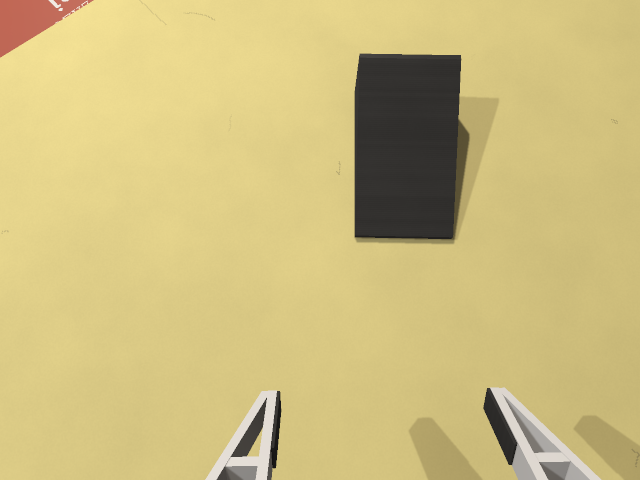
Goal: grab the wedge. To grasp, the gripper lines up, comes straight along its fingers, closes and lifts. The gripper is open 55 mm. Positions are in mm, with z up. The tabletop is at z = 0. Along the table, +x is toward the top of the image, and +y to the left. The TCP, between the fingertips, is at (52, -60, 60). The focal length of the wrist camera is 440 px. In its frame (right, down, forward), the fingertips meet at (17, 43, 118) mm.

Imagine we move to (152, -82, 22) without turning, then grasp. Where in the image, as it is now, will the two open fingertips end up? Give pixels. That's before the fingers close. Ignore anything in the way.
(346, 134) and (479, 132)

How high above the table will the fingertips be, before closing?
22 mm

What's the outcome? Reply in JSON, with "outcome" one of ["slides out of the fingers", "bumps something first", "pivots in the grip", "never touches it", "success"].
{"outcome": "never touches it"}
